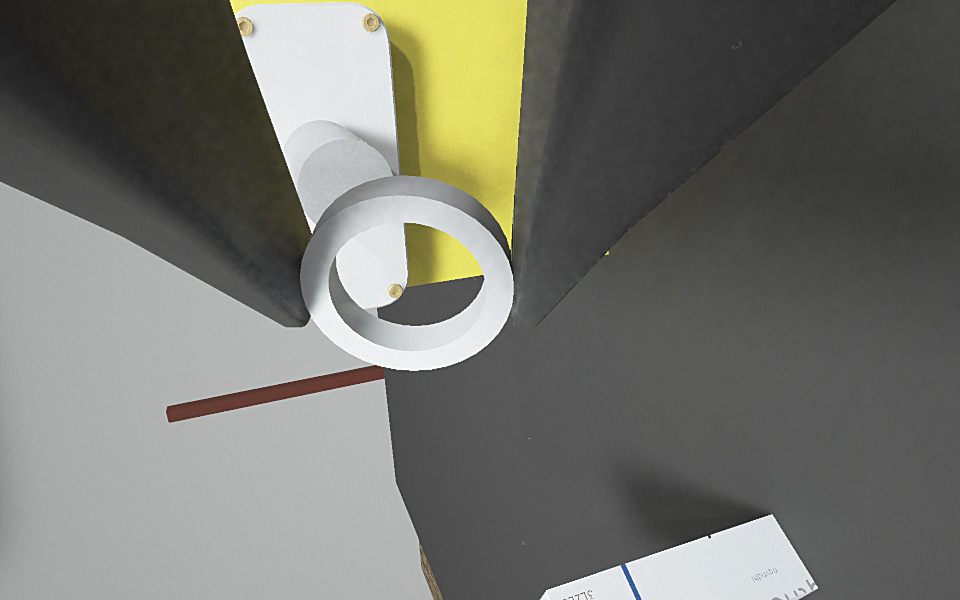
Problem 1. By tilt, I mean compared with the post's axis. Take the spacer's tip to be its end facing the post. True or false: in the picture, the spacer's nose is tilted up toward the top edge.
True

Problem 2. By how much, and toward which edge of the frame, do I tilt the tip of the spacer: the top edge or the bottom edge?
14° toward the bottom edge

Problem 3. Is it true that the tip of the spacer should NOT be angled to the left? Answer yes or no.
no

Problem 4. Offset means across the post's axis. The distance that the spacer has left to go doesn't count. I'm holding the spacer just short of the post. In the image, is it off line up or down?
down

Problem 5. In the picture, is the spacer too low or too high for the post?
It's too low in the picture.
